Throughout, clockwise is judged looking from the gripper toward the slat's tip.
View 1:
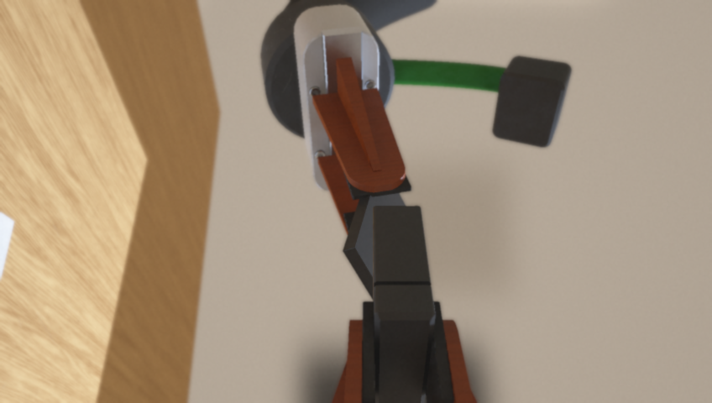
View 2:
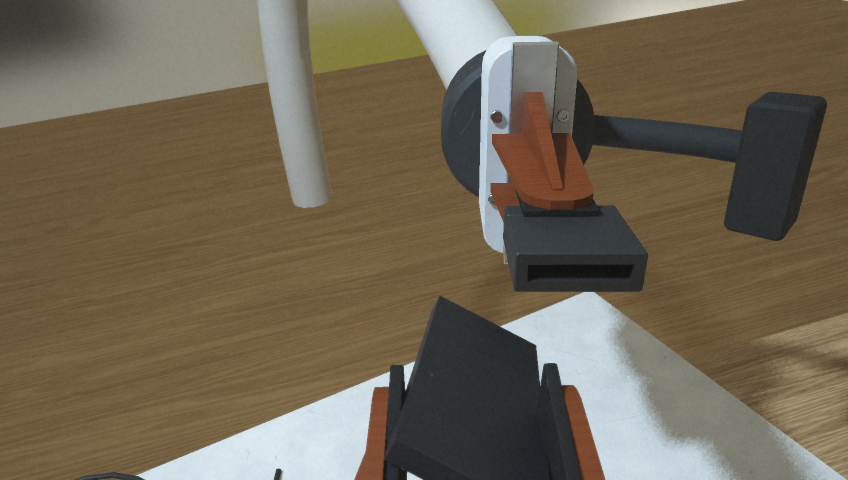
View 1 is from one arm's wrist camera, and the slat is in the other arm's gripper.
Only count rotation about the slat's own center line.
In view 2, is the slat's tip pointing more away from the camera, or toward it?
Away
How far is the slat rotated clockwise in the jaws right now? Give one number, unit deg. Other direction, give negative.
27
